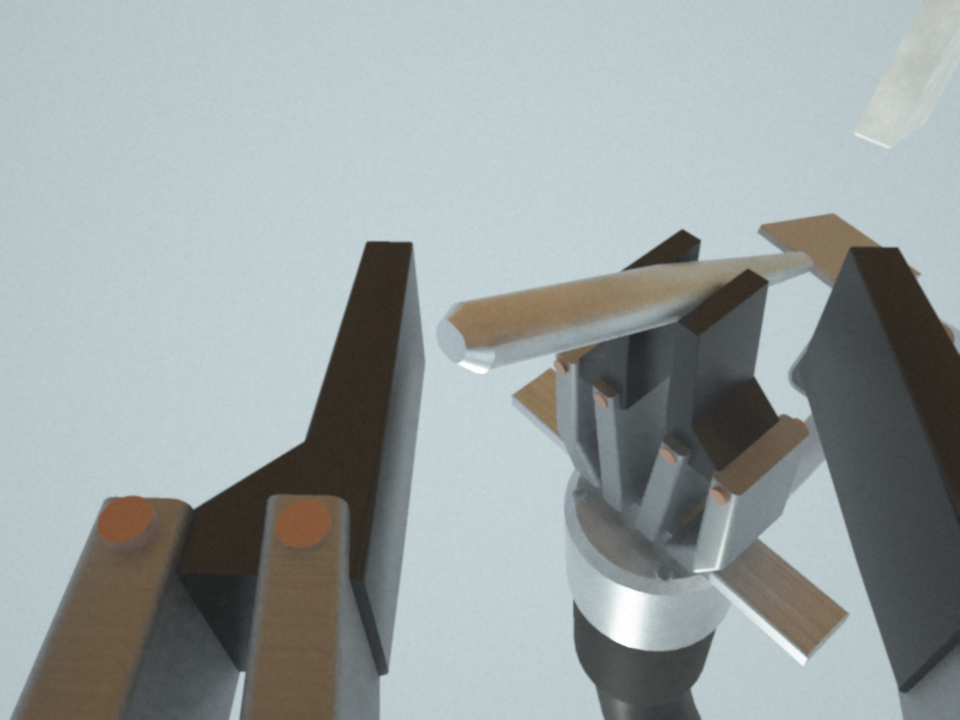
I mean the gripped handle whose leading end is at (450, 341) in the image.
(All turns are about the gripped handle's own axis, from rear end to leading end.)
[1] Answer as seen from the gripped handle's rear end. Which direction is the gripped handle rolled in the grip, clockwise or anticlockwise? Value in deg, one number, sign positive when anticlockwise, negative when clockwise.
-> +6.4
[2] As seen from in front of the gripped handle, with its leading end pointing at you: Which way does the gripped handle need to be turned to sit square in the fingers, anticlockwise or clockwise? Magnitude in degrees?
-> 6.4° anticlockwise
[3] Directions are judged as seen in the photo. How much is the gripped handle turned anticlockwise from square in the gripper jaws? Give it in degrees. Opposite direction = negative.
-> -6.4
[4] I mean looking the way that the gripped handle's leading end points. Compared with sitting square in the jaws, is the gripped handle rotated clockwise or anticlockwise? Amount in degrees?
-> 6.4° anticlockwise
